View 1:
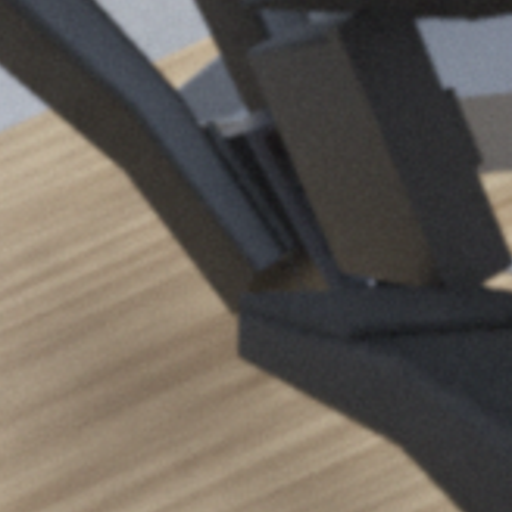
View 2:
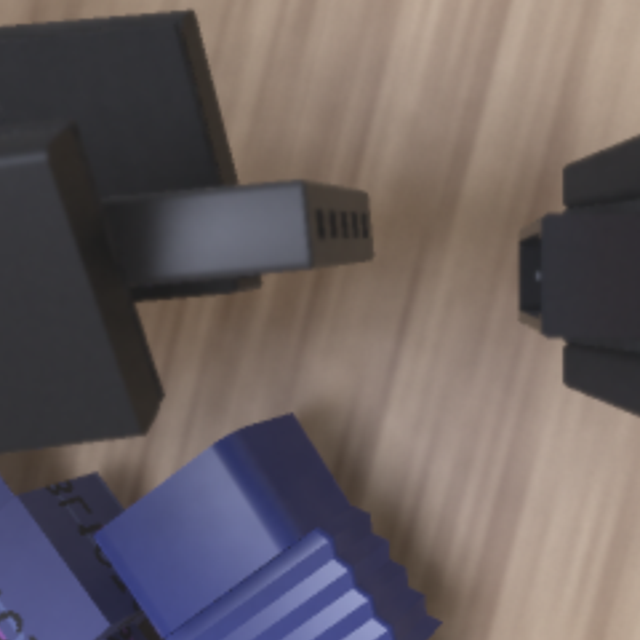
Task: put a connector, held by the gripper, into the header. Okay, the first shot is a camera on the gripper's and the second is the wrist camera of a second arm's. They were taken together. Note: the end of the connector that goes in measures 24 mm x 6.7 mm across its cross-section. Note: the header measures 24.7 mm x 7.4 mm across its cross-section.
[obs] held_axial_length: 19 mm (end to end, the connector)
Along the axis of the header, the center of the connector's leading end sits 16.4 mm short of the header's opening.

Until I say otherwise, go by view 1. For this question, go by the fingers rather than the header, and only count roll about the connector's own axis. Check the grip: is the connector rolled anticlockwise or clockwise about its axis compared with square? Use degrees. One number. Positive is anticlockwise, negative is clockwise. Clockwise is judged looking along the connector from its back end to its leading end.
26
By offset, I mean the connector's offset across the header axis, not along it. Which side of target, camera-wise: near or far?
Near.
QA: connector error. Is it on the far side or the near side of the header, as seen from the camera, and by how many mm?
Near side, 8 mm
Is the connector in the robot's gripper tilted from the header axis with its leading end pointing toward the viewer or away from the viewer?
Toward
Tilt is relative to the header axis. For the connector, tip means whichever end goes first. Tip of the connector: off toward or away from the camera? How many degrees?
Toward, 8°
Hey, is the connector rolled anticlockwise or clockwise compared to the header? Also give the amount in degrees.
Clockwise, 2°
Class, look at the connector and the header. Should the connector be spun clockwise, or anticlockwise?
anticlockwise
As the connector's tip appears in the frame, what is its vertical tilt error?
Tip tilted up
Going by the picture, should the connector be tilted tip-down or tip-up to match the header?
tip-down
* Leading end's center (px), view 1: (320, 149)
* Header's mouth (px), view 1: (341, 217)
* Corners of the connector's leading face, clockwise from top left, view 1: (243, 51), (299, 23), (393, 242), (340, 274)
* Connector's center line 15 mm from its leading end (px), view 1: (403, 149)
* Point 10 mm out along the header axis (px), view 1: (376, 216)
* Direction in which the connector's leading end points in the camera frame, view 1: [-0.39, 0.01, 0.92]
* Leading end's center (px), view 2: (344, 224)
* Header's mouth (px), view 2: (528, 275)
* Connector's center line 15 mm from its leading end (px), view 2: (170, 241)
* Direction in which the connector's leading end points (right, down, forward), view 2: [1.00, -0.09, -0.04]
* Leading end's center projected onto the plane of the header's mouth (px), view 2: (537, 225)
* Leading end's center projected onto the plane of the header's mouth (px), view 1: (268, 160)
